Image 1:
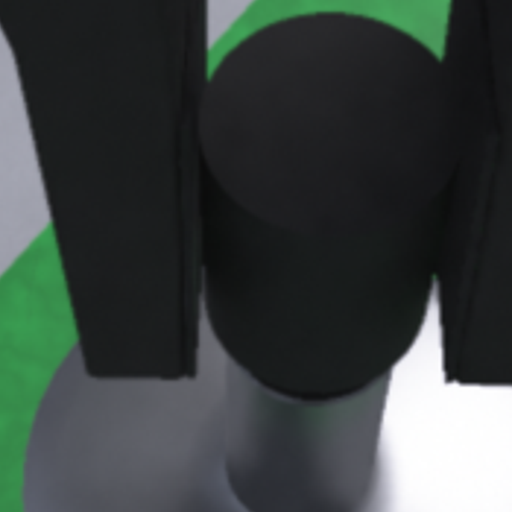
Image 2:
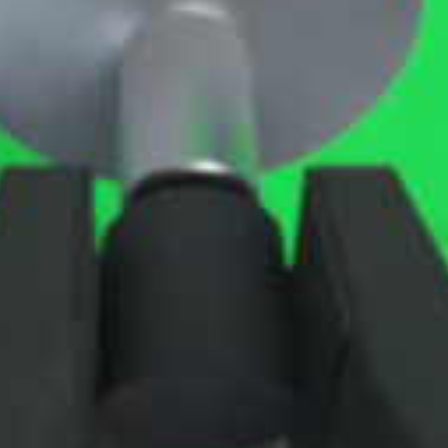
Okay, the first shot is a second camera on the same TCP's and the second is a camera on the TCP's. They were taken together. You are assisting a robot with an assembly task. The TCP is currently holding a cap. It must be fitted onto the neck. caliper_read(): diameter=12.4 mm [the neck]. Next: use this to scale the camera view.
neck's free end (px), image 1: [313, 326]
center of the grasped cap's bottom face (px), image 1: [316, 295]
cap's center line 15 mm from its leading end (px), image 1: [330, 131]
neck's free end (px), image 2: [190, 212]
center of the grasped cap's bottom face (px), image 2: [192, 244]
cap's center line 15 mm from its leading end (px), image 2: [199, 408]
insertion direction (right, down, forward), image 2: [-0.02, -0.83, 0.56]
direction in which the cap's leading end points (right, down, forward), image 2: [-0.01, -0.82, 0.57]
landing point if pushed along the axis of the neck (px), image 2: [190, 212]
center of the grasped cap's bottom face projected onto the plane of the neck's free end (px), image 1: [312, 325]
